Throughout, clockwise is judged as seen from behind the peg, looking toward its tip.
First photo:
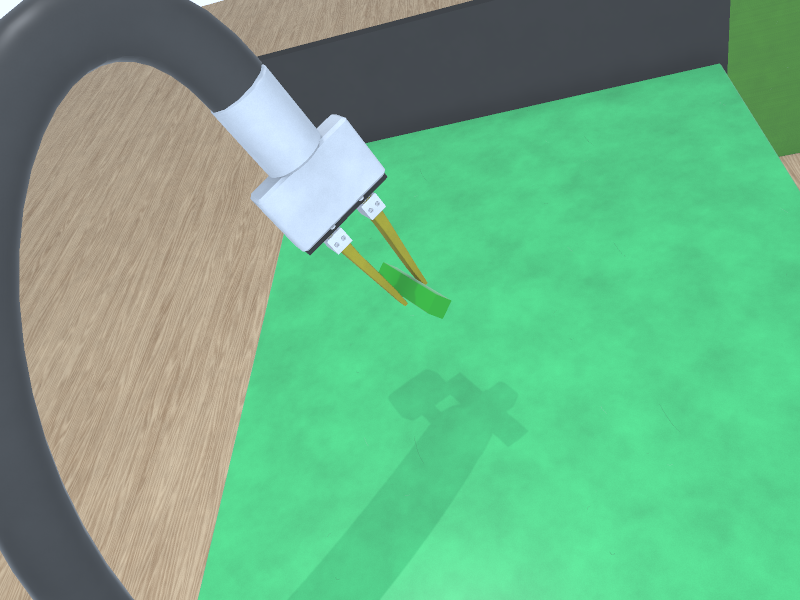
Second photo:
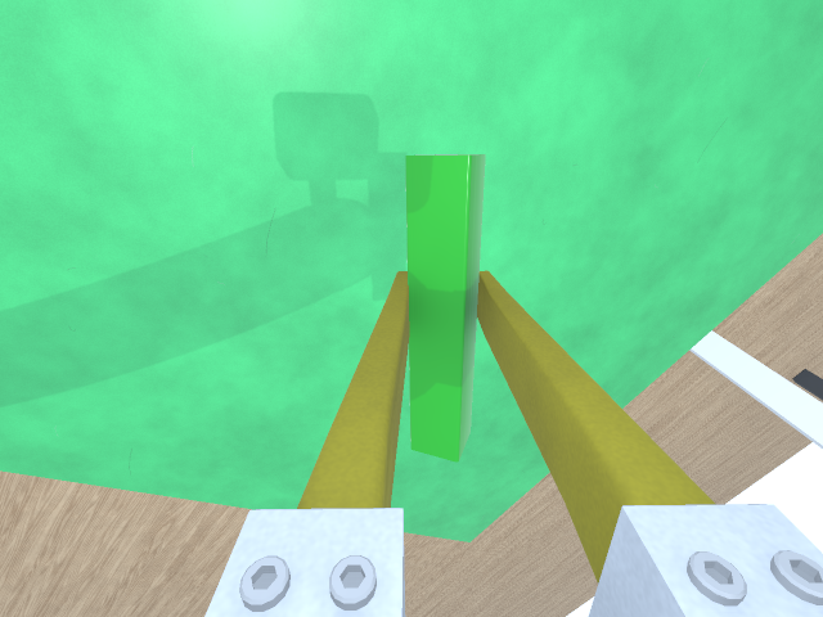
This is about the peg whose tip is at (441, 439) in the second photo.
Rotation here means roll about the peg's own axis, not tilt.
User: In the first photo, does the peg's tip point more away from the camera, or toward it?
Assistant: toward
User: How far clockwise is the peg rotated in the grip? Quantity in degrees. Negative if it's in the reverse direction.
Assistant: 23
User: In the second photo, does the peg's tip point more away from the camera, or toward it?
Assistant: away
